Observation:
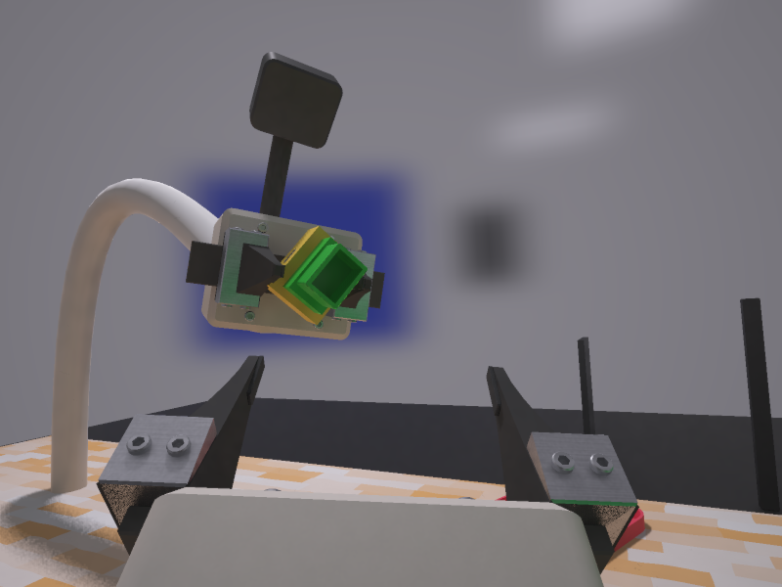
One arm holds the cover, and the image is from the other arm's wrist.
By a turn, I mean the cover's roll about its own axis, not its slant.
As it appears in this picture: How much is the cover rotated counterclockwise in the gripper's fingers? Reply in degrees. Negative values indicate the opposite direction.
-32

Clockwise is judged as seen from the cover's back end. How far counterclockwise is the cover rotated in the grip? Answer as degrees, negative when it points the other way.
+32
